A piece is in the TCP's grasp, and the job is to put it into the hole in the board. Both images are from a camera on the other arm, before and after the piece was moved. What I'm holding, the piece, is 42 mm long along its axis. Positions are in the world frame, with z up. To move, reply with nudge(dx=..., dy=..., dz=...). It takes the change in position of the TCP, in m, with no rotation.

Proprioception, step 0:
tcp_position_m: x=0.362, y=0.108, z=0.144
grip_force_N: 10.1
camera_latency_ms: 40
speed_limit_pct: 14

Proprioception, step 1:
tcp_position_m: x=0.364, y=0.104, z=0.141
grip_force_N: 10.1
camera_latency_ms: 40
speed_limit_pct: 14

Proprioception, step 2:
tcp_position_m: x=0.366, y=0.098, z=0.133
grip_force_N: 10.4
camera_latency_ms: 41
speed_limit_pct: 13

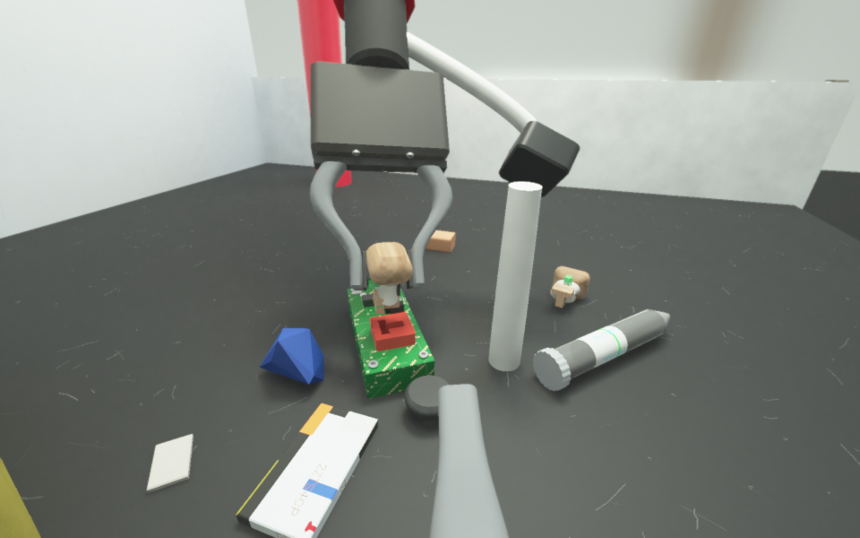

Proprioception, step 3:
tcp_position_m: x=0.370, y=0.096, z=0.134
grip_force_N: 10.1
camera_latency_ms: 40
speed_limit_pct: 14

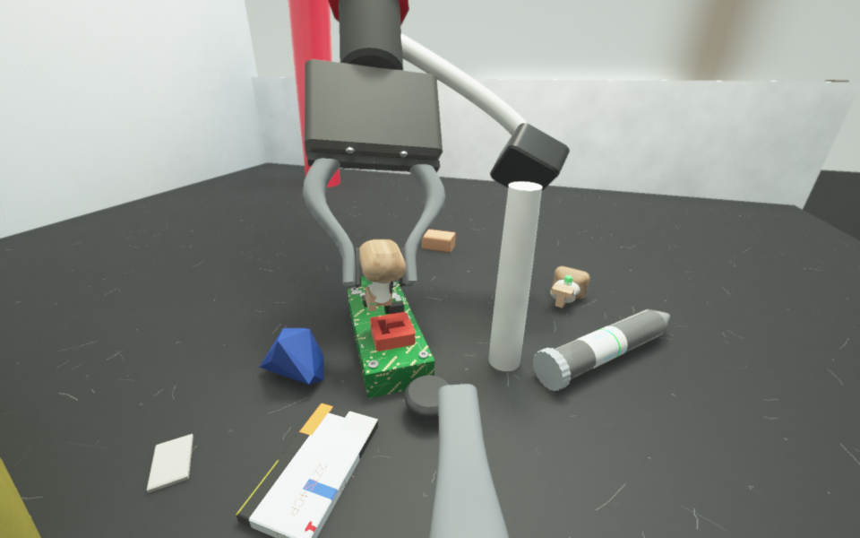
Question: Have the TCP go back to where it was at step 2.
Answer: nudge(dx=-0.004, dy=0.002, dz=-0.001)
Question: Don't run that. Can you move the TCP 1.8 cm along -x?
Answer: nudge(dx=-0.018, dy=0.000, dz=0.000)
